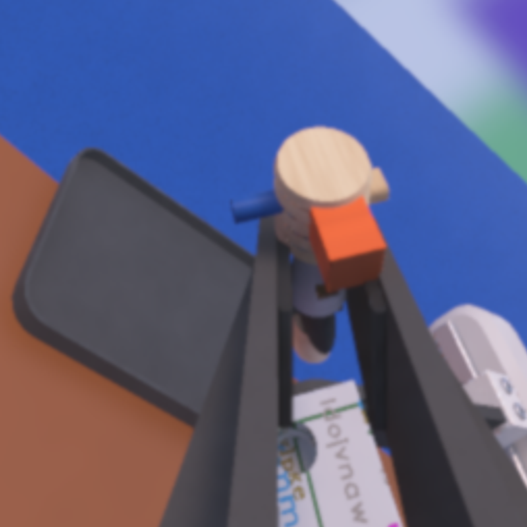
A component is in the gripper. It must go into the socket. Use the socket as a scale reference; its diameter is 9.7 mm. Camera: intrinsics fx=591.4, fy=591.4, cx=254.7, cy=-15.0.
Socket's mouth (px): (295, 447)
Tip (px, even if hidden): (312, 343)
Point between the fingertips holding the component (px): (315, 245)
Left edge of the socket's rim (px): (273, 443)
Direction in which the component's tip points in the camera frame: [0.03, 0.83, 0.56]
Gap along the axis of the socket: 19 mm
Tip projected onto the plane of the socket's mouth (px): (309, 381)
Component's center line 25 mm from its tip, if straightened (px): (317, 283)
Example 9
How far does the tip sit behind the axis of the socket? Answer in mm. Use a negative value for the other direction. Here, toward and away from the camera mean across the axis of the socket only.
13
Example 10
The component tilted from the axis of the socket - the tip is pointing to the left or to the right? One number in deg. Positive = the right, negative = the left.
0.5
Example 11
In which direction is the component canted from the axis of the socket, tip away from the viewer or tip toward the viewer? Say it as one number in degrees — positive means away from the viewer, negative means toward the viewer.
-1.1
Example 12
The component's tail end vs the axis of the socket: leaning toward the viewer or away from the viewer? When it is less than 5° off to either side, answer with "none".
none
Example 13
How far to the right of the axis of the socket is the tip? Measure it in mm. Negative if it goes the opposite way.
2
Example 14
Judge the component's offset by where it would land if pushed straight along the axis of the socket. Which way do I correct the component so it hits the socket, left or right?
left
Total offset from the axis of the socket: 14 mm
